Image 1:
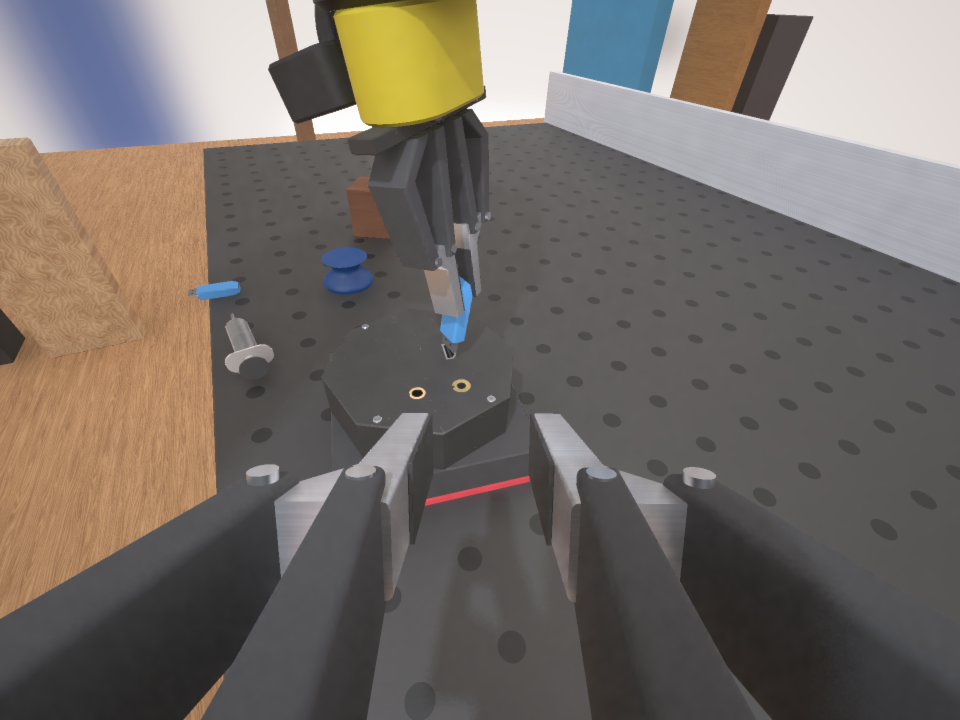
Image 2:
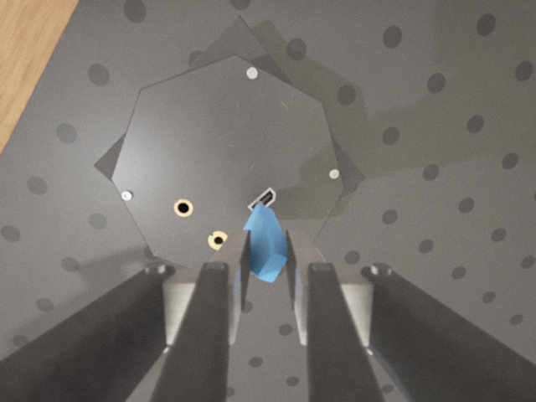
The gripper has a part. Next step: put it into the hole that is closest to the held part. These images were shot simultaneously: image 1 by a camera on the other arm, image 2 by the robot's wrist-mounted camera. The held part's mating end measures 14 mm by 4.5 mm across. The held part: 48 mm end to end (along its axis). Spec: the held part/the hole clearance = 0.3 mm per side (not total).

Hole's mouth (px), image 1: (449, 350)
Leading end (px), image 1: (450, 346)
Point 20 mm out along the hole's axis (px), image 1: (448, 327)
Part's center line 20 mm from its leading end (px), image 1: (454, 321)
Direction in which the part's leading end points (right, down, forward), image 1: [-0.18, 0.77, 0.61]
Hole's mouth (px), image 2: (263, 201)
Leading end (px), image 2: (255, 212)
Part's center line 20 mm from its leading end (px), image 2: (261, 230)
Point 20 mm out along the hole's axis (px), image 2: (265, 213)
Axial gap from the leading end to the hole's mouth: 8 mm
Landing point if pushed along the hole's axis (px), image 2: (255, 207)
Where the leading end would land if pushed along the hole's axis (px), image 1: (450, 356)
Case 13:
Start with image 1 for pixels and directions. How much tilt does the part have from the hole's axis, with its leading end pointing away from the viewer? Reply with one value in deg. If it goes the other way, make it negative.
-2
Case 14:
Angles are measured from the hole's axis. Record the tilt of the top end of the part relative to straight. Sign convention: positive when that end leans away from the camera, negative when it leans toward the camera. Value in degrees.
2°
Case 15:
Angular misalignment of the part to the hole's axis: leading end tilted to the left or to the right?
Left
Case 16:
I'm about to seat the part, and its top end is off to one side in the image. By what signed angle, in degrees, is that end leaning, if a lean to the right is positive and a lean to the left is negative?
8°
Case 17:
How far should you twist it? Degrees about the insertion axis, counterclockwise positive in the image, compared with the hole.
-20
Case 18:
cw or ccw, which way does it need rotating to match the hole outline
cw
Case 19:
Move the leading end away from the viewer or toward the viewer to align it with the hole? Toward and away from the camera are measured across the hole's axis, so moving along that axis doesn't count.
Away
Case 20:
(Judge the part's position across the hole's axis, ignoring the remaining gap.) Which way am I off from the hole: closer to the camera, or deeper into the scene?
Closer to the camera.
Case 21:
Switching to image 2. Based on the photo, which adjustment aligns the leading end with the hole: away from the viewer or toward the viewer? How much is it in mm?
3 mm toward
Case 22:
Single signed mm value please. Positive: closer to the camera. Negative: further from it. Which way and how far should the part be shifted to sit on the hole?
3
